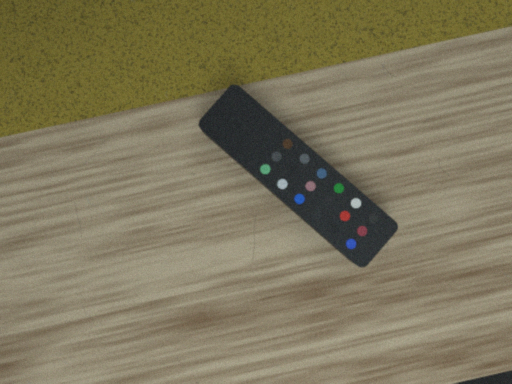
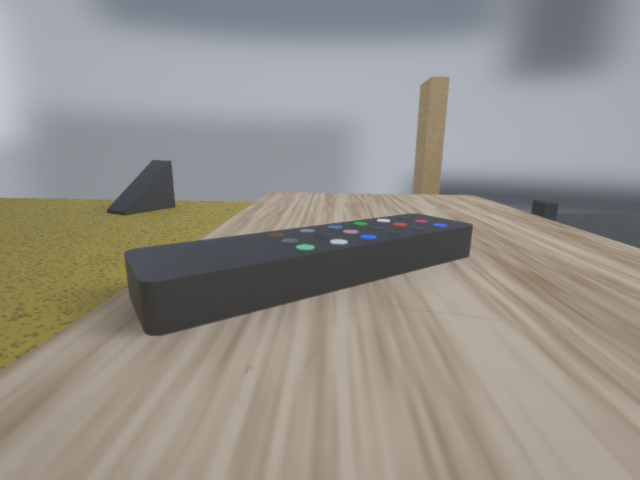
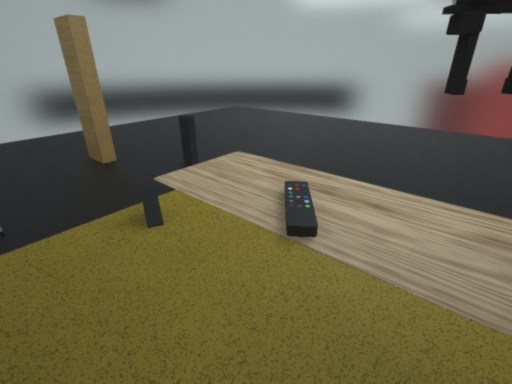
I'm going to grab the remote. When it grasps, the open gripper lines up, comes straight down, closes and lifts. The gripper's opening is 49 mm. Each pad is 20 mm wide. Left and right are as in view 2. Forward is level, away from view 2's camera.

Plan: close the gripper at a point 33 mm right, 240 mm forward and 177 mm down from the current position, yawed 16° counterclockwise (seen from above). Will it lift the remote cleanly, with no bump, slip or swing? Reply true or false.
false
